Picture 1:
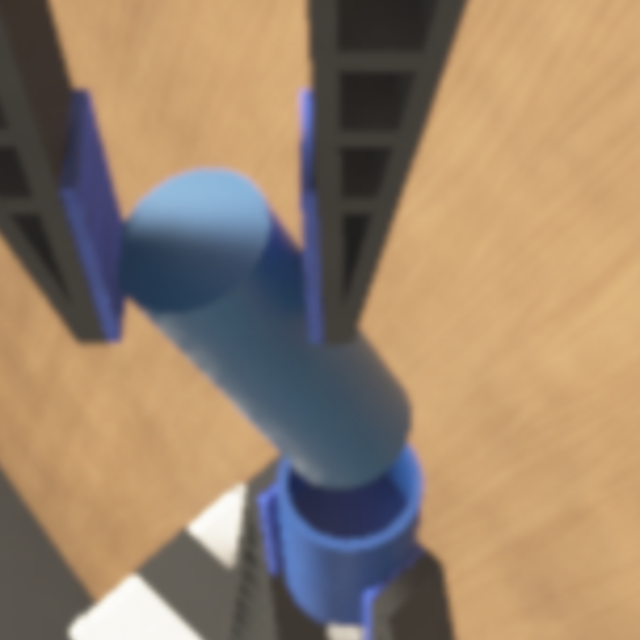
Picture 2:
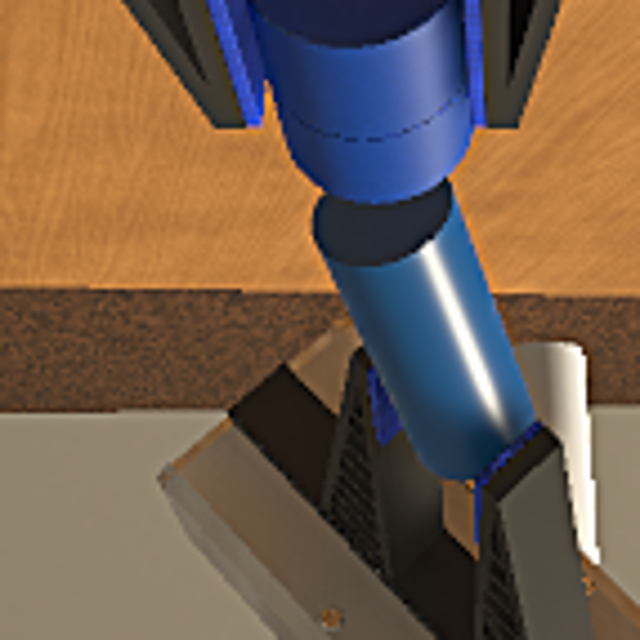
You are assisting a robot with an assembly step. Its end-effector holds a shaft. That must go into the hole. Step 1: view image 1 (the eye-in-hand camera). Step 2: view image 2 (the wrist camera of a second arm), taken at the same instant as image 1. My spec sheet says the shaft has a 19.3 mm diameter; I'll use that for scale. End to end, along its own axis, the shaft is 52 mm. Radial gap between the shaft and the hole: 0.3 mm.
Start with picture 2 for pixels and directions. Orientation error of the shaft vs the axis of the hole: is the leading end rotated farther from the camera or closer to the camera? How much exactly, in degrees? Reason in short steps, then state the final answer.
Leading end at x=381, y=209
50 mm back along its center line: x=470, y=418
If it were straight, that would be at x=406, y=344
The difference has a component of 91.7 px closer to the camera
At about 6.11 px/mm, that's 91.7 / 6.11 = 15.0 mm
Its back end leans asin(15.0 / 50) = 17° that way, so its leading end points farther from the camera
Answer: 17° farther
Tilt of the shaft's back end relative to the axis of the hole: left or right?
Right
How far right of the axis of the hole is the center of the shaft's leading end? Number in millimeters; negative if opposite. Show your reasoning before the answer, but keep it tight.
Leading end at x=381, y=209, hole at x=379, y=117
Gap along the axis ≈ 22.7 mm
Pushed straight in, it lands at x=367, y=127
Its miss has a component of 14.0 px left
Scale that way ≈ 8.5 px/mm
Offset = 14.0 / 8.5 = 1.6 mm
Answer: -1.6
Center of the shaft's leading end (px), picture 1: x=349, y=425
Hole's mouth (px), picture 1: x=350, y=481
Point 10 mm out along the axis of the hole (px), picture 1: x=349, y=453
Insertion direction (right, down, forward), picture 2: [0.04, -0.52, -0.86]
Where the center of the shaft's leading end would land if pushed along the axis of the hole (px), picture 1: x=350, y=493
